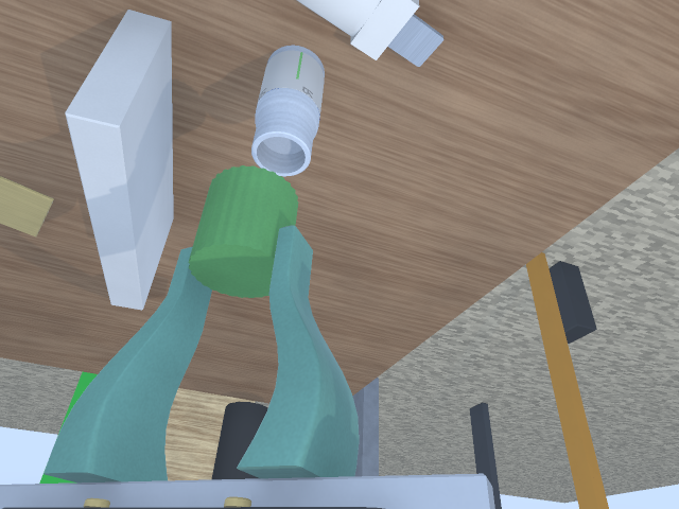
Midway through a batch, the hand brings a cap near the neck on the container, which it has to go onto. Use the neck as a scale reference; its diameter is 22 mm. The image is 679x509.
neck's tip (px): [281, 155]
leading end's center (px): [254, 197]
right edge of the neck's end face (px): [308, 162]
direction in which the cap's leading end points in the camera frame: [0.05, -0.82, 0.58]
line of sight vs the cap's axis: 49.5°
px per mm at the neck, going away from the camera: 2.0
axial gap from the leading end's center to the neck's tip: 29.0 mm
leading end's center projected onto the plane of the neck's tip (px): [267, 137]
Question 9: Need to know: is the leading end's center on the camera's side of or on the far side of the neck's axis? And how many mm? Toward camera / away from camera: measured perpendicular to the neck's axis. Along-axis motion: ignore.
camera's side, 7.3 mm
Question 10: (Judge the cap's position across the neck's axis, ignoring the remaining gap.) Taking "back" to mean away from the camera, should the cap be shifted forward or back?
back
